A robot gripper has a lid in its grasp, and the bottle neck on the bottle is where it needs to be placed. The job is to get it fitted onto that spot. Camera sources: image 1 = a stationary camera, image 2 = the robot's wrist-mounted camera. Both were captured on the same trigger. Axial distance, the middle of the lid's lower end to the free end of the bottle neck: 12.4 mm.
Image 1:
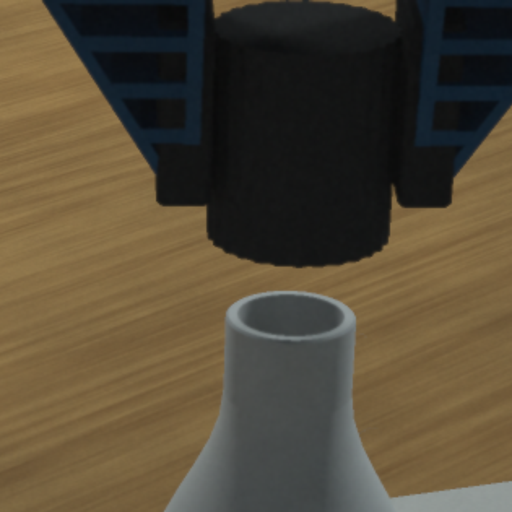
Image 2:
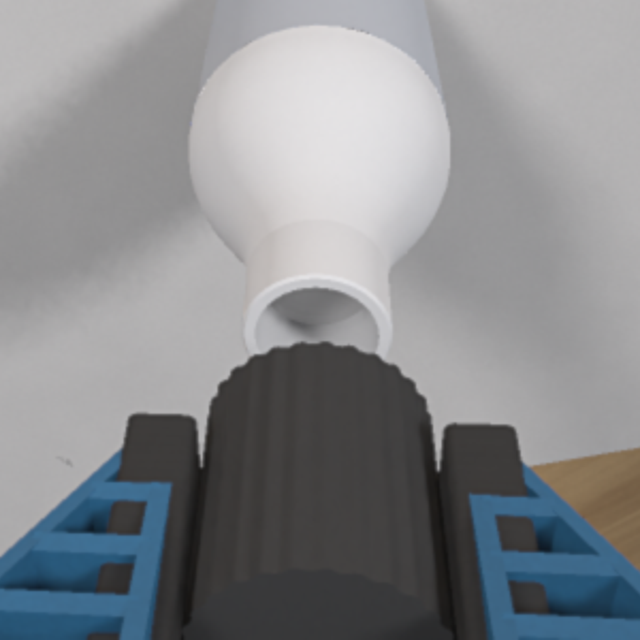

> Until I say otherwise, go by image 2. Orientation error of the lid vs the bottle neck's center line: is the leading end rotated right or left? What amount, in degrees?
0 degrees
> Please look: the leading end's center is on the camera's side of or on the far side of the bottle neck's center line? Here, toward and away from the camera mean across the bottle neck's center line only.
far side
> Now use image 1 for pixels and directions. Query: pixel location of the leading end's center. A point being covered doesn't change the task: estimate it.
(297, 233)
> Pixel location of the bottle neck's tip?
(290, 315)
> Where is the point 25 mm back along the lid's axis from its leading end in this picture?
(305, 46)
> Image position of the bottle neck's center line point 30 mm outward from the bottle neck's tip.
(300, 97)
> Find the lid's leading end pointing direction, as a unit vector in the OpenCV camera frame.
[-0.01, 0.87, 0.49]
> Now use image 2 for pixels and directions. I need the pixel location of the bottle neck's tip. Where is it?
(316, 336)
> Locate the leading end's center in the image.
(318, 427)
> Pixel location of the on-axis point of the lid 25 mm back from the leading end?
(317, 635)
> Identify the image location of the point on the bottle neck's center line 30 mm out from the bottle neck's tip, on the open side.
(315, 550)
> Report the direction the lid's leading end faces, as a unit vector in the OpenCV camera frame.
[0.09, -0.50, 0.86]
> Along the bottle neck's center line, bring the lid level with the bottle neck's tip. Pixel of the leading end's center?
(319, 349)
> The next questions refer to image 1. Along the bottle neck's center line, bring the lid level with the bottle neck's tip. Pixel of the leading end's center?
(293, 320)
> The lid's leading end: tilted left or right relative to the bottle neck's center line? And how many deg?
0 degrees
